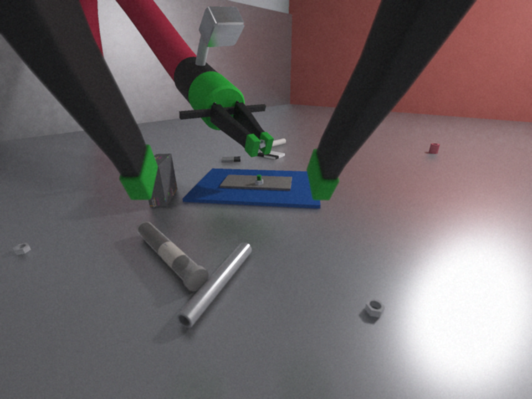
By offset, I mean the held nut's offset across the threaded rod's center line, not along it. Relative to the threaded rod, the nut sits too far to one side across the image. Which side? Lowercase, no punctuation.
right
